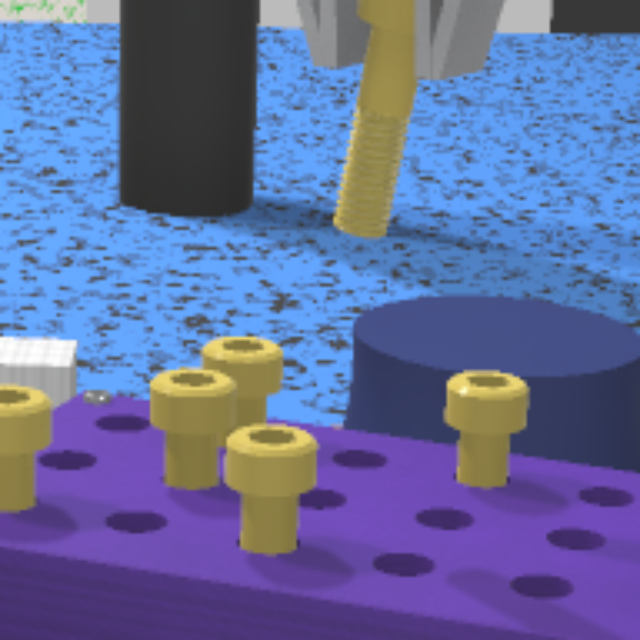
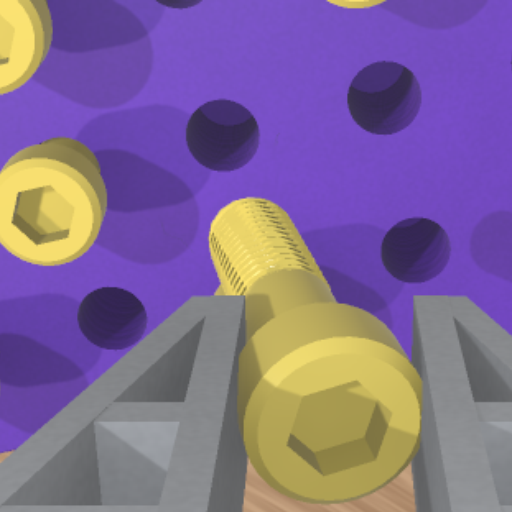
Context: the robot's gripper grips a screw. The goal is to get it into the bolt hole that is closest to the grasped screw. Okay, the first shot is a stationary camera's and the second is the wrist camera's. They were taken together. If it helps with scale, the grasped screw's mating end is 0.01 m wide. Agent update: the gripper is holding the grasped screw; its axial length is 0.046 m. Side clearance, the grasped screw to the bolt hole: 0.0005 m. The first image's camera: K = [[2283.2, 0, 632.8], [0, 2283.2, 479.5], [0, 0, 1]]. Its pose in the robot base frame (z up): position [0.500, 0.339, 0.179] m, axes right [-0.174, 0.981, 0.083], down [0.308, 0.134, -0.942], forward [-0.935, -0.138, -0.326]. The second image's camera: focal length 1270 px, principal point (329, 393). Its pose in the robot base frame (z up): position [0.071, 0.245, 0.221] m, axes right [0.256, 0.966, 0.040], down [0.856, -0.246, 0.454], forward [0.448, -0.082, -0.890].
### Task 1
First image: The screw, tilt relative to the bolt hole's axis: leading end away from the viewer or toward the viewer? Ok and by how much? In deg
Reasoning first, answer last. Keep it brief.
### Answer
If it were straight, the screw would be seen about 77° from end-on
It's seen about 72° from end-on
Its rear end leans 77 - 72 = 5° toward the viewer, so its leading end points away from the viewer
Answer: 5° away

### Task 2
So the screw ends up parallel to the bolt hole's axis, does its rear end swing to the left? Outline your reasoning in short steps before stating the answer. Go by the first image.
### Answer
Leading end at (359, 228)
30 mm back along its center line: (392, 65)
If it were straight, that would be at (367, 58)
The difference has a component of 25.5 px to the right
At about 5.85 px/mm, that's 25.5 / 5.85 = 4.4 mm
Its rear end leans asin(4.4 / 30) = 8° that way, so its leading end points to the left
Answer: Yes

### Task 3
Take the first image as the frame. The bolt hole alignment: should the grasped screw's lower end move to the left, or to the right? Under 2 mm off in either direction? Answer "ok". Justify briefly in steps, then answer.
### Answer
Leading end at (359, 228), bolt hole at (316, 498)
Gap along the axis ≈ 51.3 mm
Pushed straight in, it lands at (347, 500)
Its miss has a component of 30.7 px to the right
Scale that way ≈ 5.48 px/mm
Offset = 30.7 / 5.48 = 5.6 mm
Answer: Left
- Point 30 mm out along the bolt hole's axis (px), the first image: (323, 342)
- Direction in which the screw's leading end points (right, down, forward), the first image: [-0.24, 0.89, 0.39]
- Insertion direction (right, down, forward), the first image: [-0.08, 0.94, 0.33]
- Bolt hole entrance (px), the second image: (222, 136)
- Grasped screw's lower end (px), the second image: (251, 237)
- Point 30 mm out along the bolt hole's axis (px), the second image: (214, 199)
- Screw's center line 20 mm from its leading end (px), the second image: (282, 306)
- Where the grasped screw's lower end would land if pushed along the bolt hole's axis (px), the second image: (256, 118)
